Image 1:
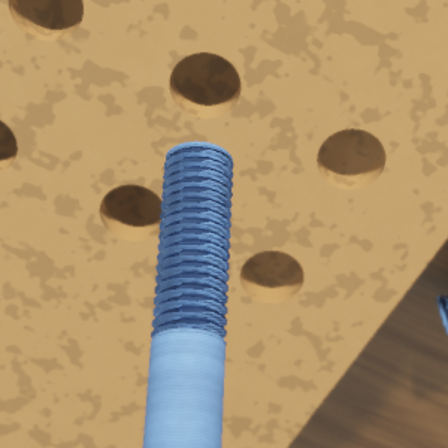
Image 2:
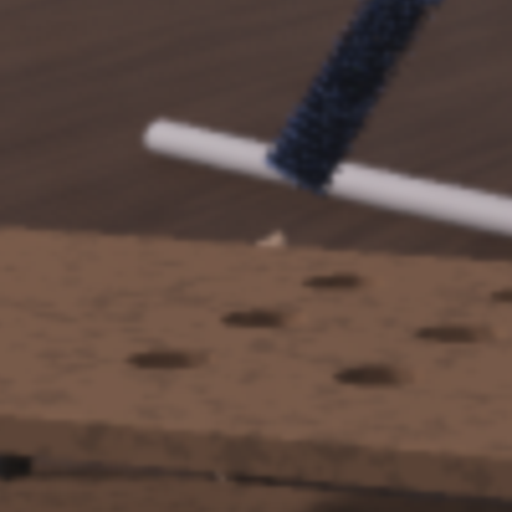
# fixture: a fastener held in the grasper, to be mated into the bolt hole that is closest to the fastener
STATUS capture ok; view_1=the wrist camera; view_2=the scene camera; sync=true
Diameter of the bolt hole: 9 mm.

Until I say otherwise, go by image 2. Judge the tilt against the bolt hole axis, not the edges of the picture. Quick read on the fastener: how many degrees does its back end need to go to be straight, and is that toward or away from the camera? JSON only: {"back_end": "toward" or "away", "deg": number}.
{"back_end": "toward", "deg": 3}
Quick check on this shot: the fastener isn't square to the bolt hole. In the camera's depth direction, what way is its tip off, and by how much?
Toward the camera, 3°
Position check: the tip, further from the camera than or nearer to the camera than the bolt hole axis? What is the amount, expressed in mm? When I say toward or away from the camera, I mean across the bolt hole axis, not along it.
0 mm
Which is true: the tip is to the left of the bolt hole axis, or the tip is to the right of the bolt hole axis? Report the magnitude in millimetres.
Right, 3 mm
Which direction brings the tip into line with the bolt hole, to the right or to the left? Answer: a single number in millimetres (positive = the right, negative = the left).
-3
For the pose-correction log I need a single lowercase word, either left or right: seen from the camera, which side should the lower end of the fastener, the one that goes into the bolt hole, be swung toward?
right
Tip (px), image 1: (199,158)
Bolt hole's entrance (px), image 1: (205,86)
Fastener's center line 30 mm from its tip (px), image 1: (184,413)
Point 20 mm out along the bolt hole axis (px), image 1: (193,162)
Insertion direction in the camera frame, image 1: [0.00, -0.52, 0.85]
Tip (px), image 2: (293,179)
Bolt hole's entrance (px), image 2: (263,319)
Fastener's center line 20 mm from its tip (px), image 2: (395,7)
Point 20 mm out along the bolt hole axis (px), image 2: (267,119)
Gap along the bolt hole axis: 14 mm
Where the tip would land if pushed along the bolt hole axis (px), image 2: (290,318)
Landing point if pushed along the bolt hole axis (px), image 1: (206,106)
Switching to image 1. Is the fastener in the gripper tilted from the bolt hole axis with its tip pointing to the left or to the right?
Left
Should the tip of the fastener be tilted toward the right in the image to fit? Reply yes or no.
yes
